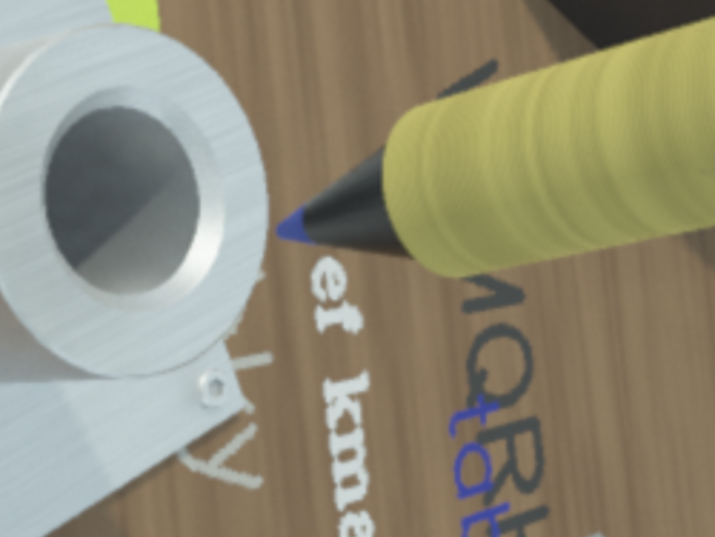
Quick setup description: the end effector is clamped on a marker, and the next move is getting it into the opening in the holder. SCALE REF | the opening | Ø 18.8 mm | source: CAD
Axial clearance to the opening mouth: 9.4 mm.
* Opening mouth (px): (137, 198)
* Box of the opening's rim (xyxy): [55, 104, 211, 294]
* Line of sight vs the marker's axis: 42.9 degrees
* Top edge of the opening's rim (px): (125, 103)
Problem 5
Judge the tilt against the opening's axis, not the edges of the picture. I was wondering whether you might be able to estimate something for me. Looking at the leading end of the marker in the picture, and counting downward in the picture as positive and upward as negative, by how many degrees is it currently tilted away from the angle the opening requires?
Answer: +5.1°
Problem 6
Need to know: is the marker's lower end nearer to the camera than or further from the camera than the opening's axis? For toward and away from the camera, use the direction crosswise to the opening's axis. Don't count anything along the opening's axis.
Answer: Further
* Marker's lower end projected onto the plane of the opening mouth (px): (218, 238)
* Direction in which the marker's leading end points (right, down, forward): [-0.77, 0.20, 0.61]
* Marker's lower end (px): (282, 231)
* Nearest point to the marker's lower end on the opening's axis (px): (201, 189)
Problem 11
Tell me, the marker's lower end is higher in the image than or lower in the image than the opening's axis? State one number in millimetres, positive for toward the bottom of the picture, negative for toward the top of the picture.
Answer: 5
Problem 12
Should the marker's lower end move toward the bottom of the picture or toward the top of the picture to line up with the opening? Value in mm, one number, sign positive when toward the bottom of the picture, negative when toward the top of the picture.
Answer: -5
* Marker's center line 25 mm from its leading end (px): (469, 184)
